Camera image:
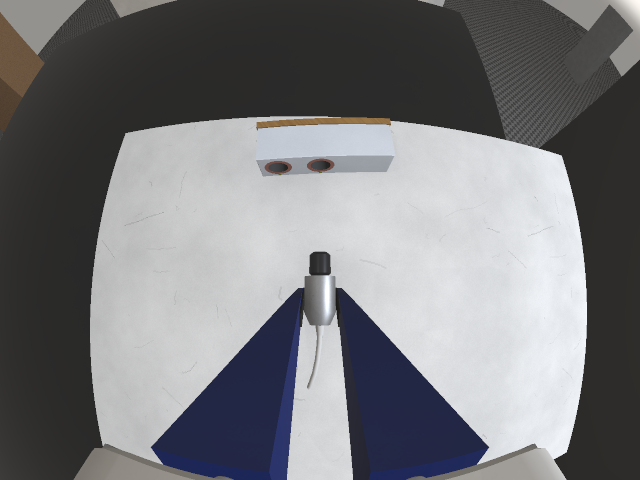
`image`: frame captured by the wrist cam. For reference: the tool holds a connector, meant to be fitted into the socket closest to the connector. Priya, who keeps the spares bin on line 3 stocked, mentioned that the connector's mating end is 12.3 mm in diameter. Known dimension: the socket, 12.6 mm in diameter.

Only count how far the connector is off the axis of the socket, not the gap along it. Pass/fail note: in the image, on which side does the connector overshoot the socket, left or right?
Left

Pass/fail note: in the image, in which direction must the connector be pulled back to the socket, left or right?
Right

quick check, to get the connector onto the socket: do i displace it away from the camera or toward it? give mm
toward the camera, 3 mm

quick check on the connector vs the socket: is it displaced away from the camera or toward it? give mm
away from the camera, 3 mm

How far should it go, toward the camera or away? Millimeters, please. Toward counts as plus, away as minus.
+3 mm

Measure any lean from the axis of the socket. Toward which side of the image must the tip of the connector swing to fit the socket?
Left
